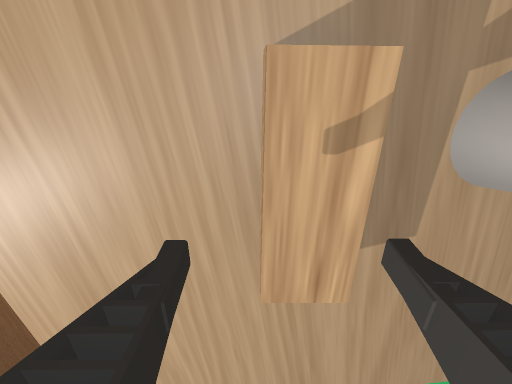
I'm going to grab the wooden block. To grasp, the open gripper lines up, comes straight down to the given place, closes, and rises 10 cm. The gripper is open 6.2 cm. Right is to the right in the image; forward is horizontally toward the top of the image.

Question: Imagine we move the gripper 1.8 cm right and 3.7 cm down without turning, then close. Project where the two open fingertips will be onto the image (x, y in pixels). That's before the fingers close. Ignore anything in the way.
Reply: [247, 199] and [386, 198]

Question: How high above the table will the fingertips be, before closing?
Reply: 4.7 cm

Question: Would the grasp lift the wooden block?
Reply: No
